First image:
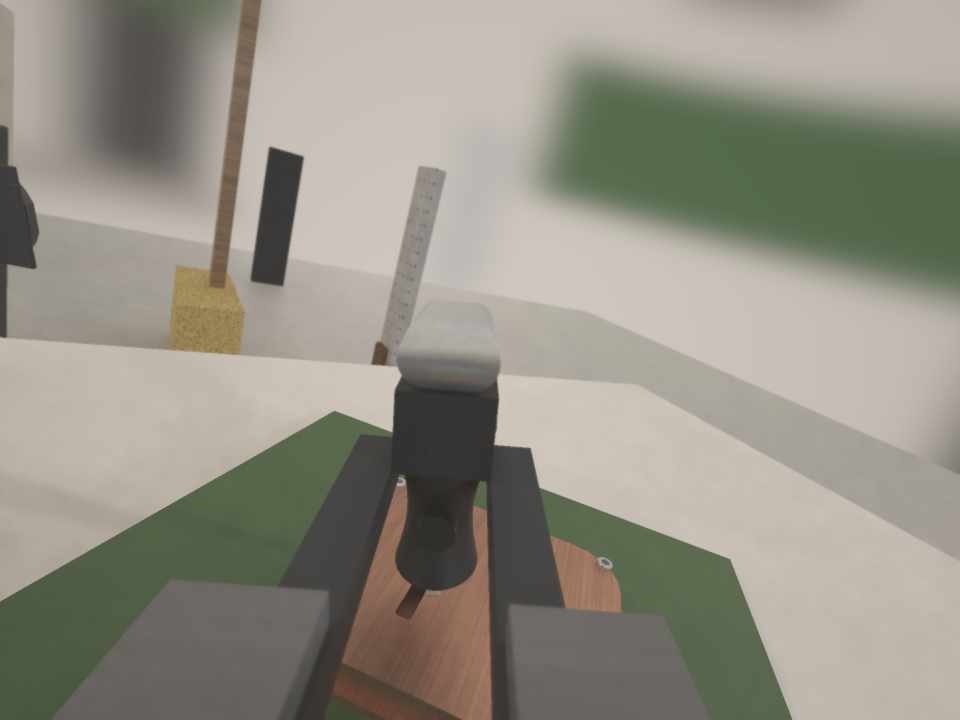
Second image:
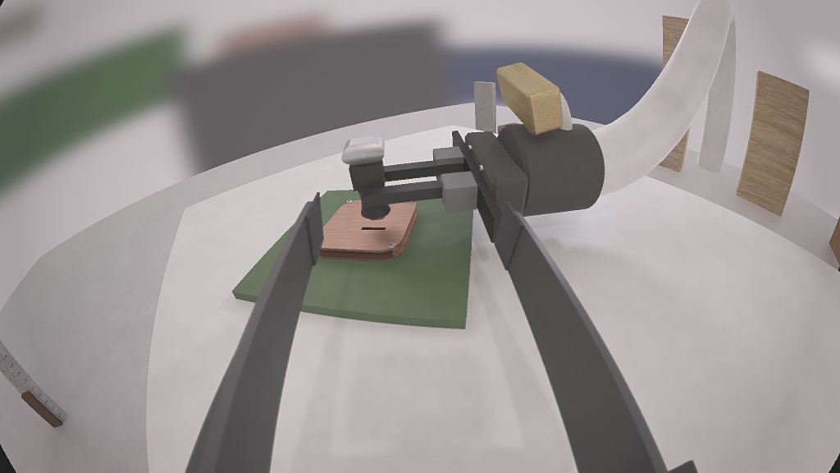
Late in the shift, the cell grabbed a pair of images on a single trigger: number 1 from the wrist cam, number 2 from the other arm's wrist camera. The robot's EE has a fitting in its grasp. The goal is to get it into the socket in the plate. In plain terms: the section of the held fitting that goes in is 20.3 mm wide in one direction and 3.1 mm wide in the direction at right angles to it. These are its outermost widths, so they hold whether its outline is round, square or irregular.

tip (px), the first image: (434, 584)
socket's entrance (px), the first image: (418, 589)
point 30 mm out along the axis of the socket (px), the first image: (445, 492)
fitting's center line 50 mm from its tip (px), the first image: (448, 400)
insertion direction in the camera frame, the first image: [-0.26, 0.93, 0.27]
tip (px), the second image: (377, 219)
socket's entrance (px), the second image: (373, 228)
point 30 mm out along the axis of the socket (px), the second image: (367, 195)
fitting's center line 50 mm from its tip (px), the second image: (366, 166)
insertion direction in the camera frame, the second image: [0.08, 0.86, 0.50]
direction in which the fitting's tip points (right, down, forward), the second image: [0.07, 0.76, 0.64]
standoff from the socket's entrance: 6.1 mm
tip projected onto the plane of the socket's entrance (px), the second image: (378, 225)
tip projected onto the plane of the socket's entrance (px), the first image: (428, 604)
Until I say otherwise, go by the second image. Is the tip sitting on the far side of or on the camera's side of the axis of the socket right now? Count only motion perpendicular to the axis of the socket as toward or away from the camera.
far side
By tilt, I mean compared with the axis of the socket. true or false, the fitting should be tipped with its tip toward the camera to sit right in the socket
true
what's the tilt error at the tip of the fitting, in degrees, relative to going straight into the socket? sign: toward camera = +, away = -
-9.9°
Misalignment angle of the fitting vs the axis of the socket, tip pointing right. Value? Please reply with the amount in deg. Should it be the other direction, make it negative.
1.4
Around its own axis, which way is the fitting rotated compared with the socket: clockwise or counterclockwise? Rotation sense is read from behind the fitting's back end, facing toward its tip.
counterclockwise
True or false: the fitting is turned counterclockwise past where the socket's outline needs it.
True
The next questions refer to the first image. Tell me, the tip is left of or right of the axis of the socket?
right
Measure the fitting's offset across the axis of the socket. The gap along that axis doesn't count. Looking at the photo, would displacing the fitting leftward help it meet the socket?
Yes
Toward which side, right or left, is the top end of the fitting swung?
left
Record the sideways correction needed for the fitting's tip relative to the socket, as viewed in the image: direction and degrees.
Left, 10.0°
